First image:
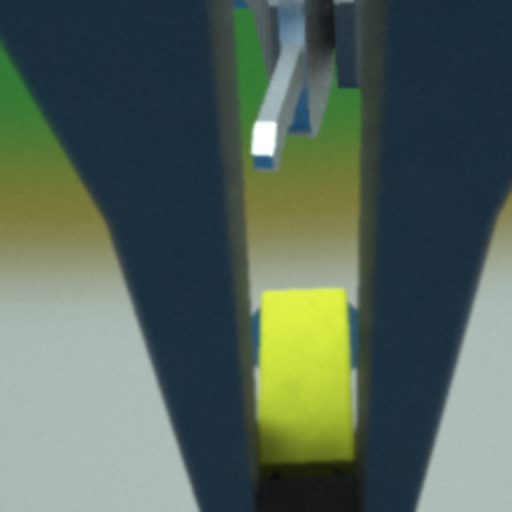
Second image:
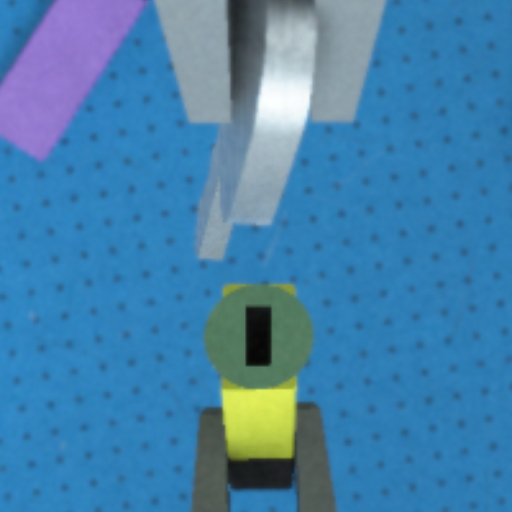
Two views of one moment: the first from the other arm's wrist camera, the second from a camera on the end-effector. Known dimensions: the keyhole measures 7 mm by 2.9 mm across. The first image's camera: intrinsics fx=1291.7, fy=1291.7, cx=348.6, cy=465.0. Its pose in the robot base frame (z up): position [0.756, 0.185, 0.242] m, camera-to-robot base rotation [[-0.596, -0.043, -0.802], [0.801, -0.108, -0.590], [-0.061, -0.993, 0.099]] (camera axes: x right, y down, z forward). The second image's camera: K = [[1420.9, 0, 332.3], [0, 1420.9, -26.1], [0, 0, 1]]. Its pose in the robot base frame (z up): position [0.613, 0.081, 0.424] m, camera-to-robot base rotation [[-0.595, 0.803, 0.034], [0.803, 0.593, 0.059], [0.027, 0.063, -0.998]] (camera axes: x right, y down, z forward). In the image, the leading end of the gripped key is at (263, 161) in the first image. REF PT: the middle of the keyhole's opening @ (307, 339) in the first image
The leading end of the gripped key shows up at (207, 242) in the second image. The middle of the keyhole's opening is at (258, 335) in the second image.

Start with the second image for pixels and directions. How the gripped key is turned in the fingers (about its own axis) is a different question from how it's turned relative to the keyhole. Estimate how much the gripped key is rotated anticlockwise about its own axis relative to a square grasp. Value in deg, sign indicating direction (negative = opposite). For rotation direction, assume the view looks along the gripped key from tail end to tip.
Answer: 0
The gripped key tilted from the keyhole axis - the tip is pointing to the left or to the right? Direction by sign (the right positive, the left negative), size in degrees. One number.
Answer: -9
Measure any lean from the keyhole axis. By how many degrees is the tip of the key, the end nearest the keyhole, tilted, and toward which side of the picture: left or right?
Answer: 9° to the left
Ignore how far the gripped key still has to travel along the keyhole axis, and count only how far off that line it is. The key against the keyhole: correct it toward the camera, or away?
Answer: away
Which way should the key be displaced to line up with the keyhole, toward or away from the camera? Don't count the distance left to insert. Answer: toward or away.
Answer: away
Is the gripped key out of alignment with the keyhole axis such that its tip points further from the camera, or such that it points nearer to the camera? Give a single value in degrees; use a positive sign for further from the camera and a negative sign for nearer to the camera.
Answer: 0
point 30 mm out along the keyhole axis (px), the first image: (304, 177)
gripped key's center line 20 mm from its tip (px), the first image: (290, 78)
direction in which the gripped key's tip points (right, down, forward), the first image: [-0.13, 0.69, -0.72]
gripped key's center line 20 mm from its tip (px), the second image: (236, 133)
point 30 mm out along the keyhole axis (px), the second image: (255, 213)
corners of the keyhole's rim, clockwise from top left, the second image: (246, 306), (271, 306), (271, 365), (245, 366)
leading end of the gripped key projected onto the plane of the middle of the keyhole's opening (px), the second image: (217, 359)
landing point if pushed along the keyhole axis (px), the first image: (259, 320)
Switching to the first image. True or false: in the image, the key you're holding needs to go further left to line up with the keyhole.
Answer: False
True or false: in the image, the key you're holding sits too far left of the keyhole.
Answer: True
